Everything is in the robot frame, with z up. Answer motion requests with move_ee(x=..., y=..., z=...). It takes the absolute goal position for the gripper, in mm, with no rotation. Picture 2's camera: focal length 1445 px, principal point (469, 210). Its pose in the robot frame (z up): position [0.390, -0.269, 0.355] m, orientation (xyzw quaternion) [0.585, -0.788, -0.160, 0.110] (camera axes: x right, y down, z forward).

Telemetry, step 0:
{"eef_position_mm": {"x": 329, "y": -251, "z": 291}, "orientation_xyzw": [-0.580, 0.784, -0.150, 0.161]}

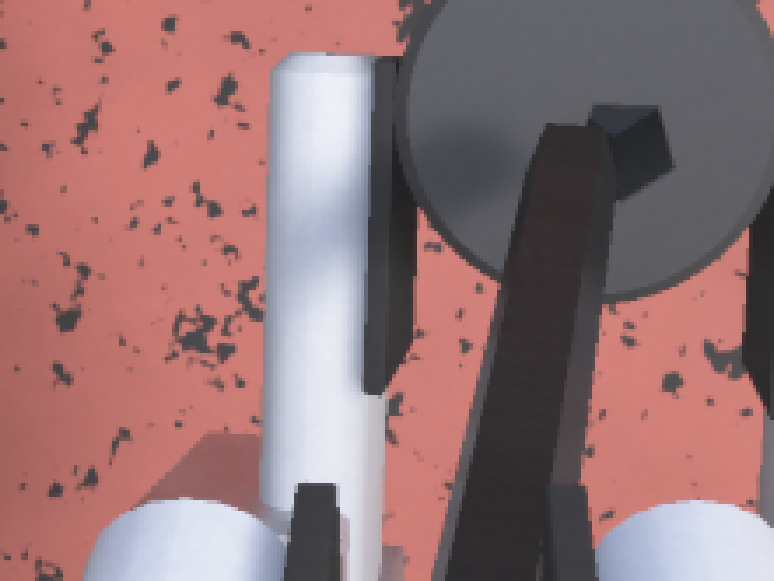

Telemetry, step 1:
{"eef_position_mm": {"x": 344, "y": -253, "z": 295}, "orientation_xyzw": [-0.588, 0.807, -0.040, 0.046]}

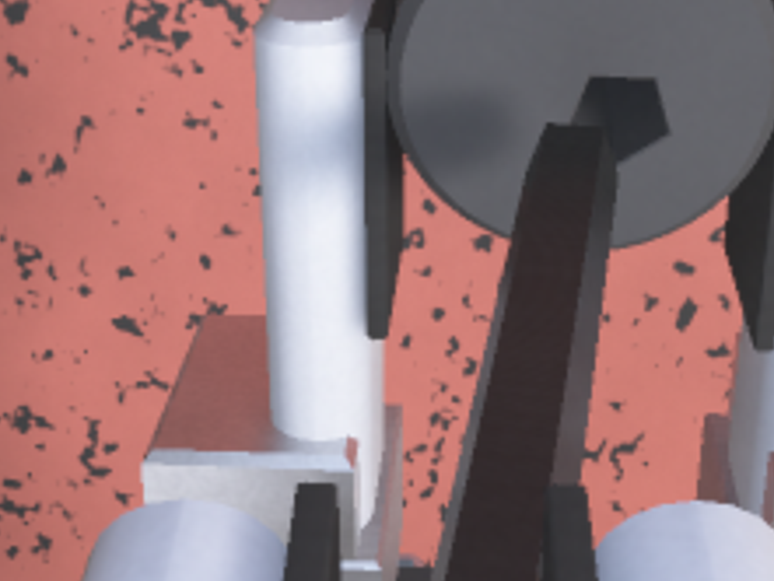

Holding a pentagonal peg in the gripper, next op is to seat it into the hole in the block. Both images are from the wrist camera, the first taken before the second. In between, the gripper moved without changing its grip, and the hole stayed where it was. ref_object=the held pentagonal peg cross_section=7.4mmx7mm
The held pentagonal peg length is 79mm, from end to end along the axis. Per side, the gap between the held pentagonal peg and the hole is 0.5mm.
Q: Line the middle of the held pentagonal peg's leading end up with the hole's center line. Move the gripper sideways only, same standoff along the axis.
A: move_ee(x=342, y=-257, z=295)
